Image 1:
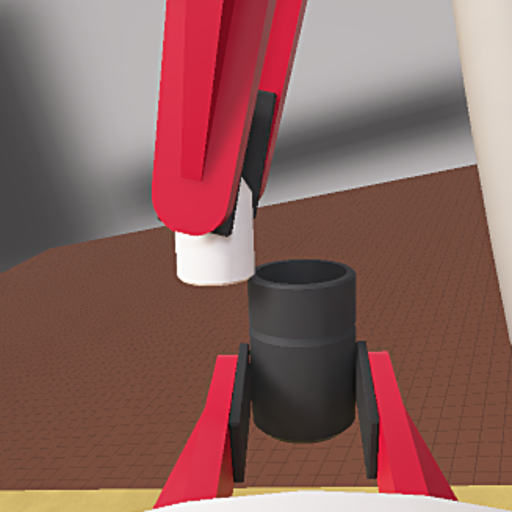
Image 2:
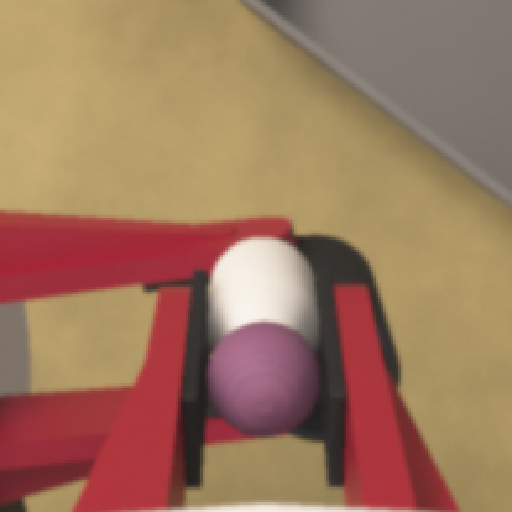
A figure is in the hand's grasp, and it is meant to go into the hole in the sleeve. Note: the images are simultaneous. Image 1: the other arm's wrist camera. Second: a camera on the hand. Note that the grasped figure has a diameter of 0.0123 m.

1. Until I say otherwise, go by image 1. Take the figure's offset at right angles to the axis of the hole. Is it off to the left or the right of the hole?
left

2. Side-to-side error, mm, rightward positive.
-14.0 mm

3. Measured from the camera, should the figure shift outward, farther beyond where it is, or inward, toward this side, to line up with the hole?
Outward

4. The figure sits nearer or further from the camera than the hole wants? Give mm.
Nearer, 4.2 mm.
